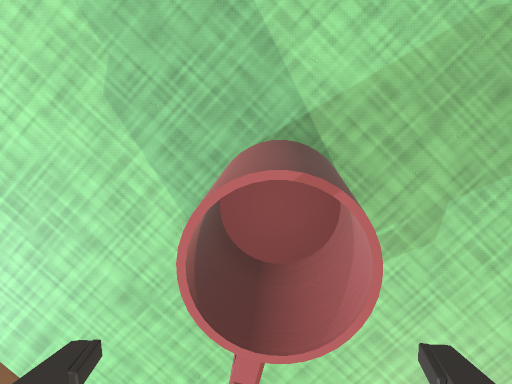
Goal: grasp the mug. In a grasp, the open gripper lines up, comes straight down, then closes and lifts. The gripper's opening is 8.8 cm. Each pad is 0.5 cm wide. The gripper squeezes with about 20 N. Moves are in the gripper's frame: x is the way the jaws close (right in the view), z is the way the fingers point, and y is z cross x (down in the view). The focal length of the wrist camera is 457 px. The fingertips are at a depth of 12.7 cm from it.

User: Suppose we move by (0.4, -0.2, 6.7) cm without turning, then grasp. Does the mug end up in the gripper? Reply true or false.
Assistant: true

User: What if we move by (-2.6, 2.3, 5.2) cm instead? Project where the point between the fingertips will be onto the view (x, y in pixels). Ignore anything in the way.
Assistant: (201, 329)

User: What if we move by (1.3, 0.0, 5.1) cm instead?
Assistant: (297, 276)

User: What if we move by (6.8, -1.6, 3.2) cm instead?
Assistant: (466, 254)
